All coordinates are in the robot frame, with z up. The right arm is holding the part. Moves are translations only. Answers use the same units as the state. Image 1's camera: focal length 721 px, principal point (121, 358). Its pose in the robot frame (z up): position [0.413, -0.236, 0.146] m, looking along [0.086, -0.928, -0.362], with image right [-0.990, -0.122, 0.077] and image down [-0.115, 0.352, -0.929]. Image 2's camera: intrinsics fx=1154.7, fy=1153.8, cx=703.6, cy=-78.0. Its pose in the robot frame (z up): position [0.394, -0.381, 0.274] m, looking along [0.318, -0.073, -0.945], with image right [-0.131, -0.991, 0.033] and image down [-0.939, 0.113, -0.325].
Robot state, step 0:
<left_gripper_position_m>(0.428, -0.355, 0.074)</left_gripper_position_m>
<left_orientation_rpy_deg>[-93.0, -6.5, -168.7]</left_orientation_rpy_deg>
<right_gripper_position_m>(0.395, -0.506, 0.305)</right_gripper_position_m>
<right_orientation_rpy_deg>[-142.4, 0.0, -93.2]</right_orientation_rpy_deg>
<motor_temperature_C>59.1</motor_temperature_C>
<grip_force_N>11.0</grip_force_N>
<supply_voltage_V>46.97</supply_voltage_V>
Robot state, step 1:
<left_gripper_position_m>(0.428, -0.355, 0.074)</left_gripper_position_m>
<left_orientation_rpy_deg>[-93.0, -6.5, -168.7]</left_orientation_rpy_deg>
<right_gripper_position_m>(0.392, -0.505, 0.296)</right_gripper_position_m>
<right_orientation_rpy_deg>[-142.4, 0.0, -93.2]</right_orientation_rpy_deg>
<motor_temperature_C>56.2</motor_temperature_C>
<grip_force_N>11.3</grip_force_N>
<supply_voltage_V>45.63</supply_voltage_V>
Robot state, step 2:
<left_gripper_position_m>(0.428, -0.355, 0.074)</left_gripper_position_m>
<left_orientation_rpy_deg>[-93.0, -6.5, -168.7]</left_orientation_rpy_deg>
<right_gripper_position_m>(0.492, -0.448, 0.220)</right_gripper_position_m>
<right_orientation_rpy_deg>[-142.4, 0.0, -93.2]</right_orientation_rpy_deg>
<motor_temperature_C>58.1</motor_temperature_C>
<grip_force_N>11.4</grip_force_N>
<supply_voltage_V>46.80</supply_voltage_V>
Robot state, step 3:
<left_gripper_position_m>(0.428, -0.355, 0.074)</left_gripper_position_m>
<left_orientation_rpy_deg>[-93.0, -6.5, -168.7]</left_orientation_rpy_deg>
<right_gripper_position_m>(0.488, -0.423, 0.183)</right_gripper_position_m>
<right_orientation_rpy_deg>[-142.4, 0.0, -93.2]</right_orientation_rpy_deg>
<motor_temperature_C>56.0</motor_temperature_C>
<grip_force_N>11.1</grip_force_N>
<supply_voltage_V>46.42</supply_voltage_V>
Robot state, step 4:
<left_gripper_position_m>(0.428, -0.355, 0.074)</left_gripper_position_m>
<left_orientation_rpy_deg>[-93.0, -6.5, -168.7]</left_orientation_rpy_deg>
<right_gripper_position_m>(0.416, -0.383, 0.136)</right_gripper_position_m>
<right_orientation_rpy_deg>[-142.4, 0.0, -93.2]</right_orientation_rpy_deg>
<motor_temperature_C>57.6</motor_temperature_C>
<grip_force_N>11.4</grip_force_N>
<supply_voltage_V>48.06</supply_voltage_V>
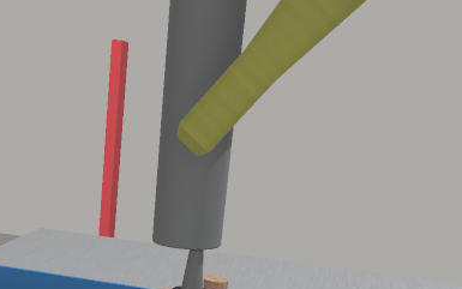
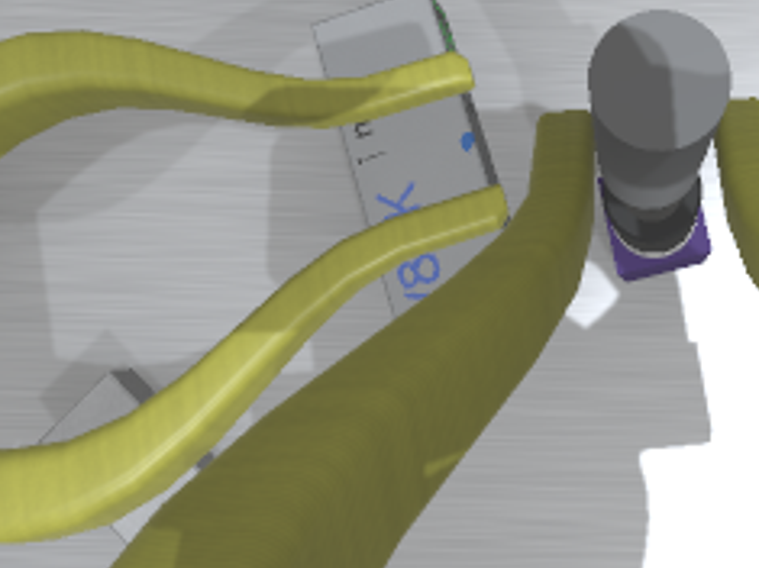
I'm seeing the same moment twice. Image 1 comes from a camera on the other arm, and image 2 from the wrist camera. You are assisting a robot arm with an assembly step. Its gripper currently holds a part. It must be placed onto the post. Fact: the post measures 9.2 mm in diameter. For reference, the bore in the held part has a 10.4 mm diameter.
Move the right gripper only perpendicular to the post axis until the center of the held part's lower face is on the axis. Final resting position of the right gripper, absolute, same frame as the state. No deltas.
(0.414, -0.383, 0.136)
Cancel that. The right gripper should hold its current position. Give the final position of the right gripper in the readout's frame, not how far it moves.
(0.416, -0.383, 0.136)
